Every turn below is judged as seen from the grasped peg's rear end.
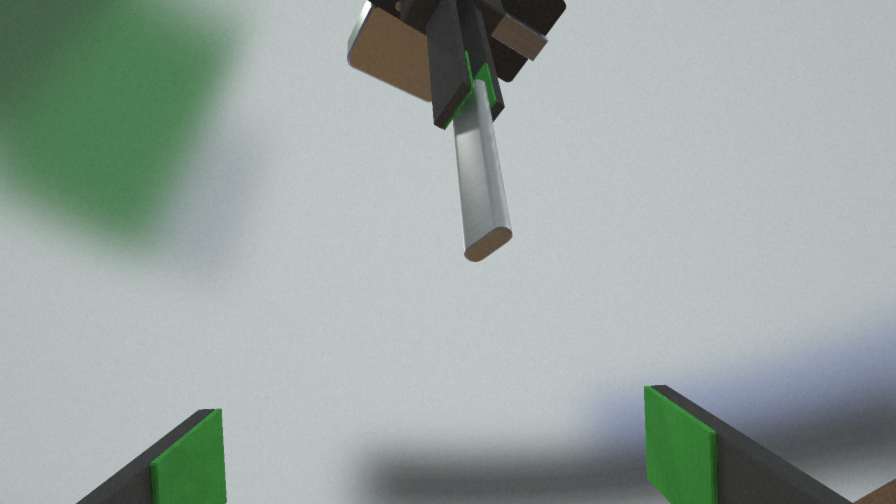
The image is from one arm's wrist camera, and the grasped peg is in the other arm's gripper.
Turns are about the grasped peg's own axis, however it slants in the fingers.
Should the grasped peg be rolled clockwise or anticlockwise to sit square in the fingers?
Clockwise
